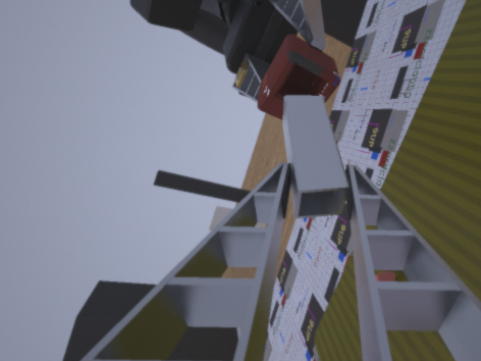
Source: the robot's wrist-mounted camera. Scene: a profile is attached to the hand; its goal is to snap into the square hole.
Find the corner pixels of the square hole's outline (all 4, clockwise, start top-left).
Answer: [296, 65], [328, 83], [309, 110], [278, 95]

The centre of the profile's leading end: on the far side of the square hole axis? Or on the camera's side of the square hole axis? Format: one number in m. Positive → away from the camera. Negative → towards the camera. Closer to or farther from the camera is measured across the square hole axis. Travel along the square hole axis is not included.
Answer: -0.0007

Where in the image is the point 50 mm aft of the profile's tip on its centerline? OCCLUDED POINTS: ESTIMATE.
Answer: [318, 189]

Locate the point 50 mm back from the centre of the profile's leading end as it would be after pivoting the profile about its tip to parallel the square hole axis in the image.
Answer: [308, 187]

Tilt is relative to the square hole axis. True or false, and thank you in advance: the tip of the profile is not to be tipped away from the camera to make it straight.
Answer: False

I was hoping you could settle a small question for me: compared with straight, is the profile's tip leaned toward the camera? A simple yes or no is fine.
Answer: Yes

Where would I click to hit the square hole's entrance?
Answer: [303, 89]

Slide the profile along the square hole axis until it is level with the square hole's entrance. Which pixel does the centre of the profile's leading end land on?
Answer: [300, 88]

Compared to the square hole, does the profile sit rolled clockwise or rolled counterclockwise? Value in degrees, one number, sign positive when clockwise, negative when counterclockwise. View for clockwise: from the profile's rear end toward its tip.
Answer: -26.0

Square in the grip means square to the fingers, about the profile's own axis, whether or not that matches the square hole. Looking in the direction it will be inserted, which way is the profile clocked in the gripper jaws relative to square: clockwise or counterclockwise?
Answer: Clockwise

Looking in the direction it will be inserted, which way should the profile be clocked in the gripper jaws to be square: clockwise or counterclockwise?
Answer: Counterclockwise

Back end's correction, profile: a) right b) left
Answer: b

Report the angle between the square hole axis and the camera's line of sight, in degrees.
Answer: 31.9°

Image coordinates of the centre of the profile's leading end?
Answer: [302, 111]

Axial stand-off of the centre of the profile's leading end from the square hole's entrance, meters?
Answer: 0.0221 m
